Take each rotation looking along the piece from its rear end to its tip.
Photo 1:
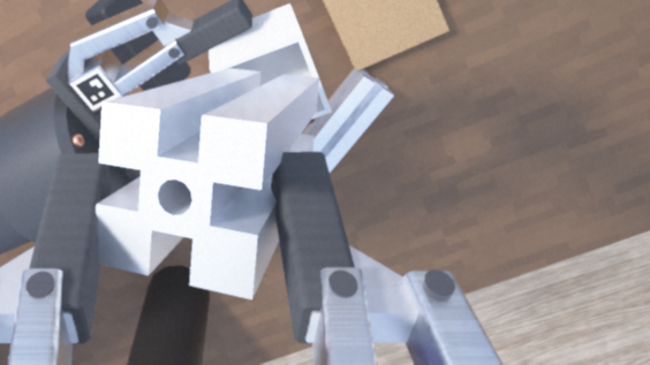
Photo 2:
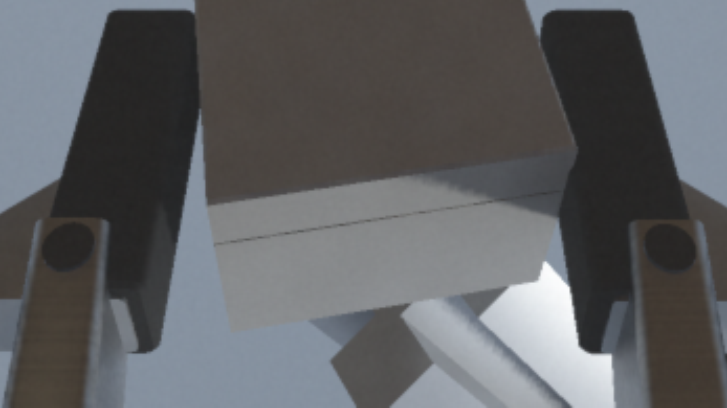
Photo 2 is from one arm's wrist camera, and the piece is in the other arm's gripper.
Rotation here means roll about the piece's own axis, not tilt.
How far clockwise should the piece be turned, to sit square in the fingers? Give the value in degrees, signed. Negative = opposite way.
-5
